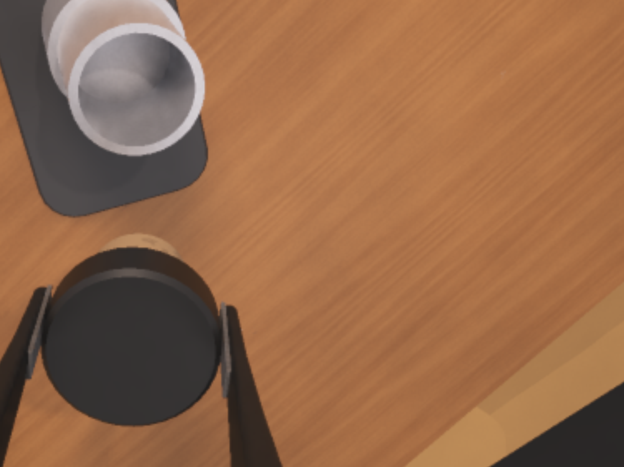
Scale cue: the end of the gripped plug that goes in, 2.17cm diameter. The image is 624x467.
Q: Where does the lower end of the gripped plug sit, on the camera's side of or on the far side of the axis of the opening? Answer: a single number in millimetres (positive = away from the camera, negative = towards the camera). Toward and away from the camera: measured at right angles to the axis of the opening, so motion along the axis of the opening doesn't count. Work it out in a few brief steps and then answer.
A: Leading end at (138, 278), opening at (137, 91)
Gap along the axis ≈ 10.4 mm
Pushed straight in, it lands at (131, 255)
Its miss has a component of 150.9 px away from the camera
Scale that way ≈ 4.65 px/mm
Offset = 150.9 / 4.65 = 32.5 mm
So: +32.5
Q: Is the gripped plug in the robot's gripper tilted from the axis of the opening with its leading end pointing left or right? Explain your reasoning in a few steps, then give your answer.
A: Leading end at (138, 278)
20 mm back along its center line: (133, 327)
If it were straight, that would be at (155, 332)
The difference has a component of 18.6 px left
At about 5.7 px/mm, that's 18.6 / 5.7 = 3.3 mm
Its tail end leans asin(3.3 / 20) = 9° that way, so its leading end points right
So: right
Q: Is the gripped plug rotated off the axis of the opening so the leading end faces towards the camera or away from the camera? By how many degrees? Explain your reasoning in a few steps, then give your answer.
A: Leading end at (138, 278)
20 mm back along its center line: (133, 327)
If it were straight, that would be at (155, 332)
The difference has a component of 10.5 px towards the camera
At about 4.81 px/mm, that's 10.5 / 4.81 = 2.2 mm
Its tail end leans asin(2.2 / 20) = 6° that way, so its leading end points away from the camera
So: away, 6 degrees
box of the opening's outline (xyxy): [78, 33, 195, 146]
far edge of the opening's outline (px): (156, 142)
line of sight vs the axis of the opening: 19 degrees
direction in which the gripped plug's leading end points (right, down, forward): [-0.02, -0.37, 0.93]
